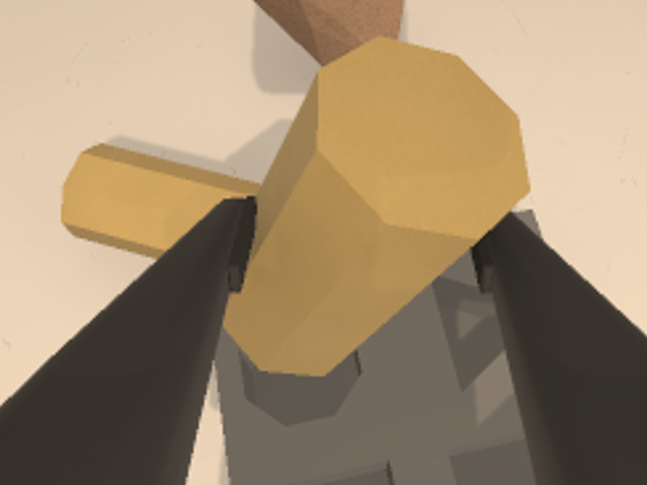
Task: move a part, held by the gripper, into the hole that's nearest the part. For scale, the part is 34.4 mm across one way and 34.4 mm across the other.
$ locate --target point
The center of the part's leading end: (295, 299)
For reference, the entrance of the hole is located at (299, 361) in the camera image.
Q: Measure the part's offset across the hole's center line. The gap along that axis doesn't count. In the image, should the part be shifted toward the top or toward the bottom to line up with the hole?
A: Toward the top
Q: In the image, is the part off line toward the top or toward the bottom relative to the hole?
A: Toward the bottom
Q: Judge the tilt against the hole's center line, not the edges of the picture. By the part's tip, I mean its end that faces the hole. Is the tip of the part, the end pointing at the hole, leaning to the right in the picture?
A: No
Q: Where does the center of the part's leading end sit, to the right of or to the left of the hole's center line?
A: right
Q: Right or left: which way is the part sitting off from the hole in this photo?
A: right
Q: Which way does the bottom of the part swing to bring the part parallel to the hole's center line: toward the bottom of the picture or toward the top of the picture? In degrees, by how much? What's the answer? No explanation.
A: up, 5°
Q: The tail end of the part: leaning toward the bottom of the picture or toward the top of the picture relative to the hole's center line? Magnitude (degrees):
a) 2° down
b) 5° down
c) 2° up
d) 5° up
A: d
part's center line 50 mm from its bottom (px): (375, 195)
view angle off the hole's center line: 13°
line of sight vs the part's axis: 27°
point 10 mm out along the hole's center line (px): (297, 354)
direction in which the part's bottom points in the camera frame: [-0.35, 0.49, 0.79]
